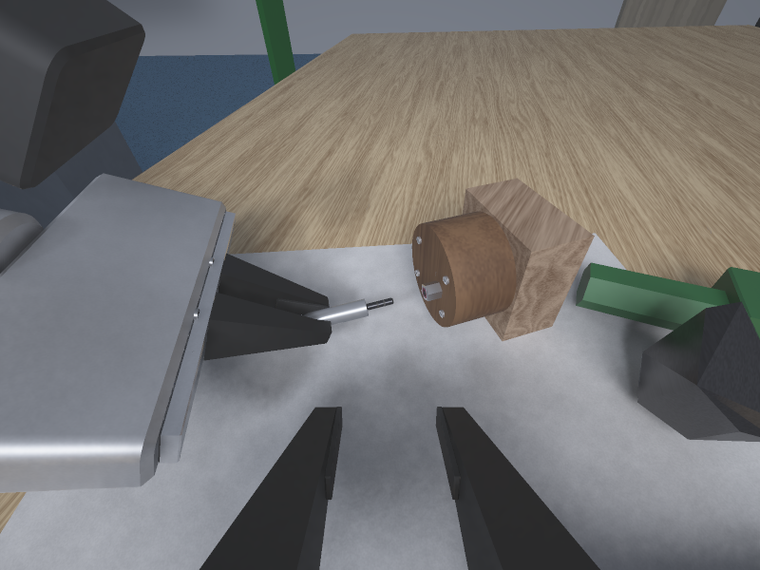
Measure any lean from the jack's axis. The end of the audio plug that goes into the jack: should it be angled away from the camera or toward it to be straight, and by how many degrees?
Away from the camera, 9°

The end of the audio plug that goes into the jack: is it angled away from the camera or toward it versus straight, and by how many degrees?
Toward the camera, 9°
